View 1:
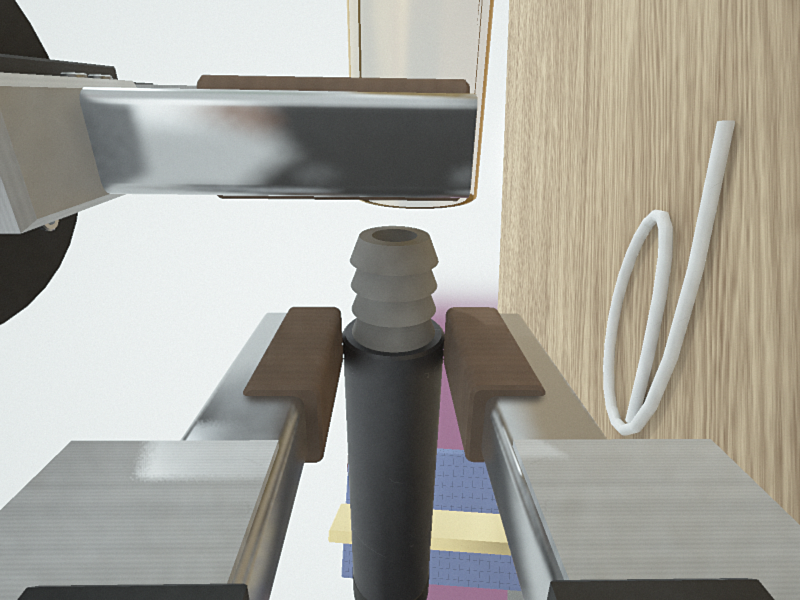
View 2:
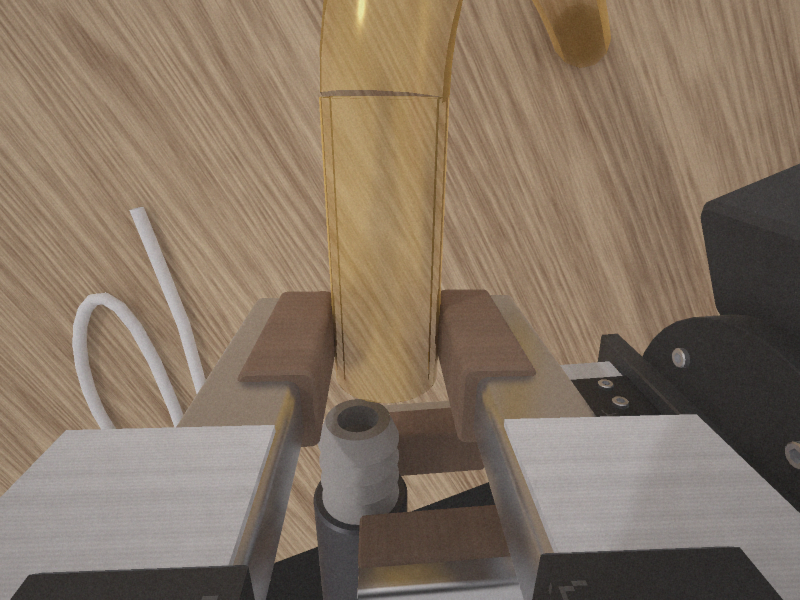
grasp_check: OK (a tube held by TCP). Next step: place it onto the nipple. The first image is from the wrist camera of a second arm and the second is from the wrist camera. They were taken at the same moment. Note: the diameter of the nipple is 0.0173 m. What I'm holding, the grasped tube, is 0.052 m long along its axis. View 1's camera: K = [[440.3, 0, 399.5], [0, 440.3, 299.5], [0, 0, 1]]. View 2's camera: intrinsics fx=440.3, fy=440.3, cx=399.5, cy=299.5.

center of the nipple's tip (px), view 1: (394,235)
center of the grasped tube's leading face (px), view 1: (414,195)
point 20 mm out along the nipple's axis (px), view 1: (395,121)
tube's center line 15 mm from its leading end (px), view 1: (417,97)
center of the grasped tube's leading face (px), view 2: (386,373)
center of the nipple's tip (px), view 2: (357,418)
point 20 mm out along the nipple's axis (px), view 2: (354,333)
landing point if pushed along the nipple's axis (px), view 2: (387,408)
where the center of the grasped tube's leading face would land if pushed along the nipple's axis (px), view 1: (412,245)
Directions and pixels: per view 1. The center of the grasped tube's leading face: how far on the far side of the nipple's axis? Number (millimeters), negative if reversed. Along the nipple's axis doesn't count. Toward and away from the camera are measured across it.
-6.0
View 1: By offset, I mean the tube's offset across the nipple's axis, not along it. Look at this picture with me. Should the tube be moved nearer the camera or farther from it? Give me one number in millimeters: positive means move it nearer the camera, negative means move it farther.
-6.0 mm
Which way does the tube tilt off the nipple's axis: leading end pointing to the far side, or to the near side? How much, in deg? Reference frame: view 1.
0°
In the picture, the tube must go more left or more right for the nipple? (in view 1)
More left
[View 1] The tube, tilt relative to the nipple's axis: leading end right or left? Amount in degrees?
0°
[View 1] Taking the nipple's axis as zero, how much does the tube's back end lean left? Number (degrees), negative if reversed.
0
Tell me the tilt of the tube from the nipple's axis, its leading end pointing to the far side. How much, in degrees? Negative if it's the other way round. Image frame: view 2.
0
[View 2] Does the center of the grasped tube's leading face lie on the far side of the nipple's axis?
yes
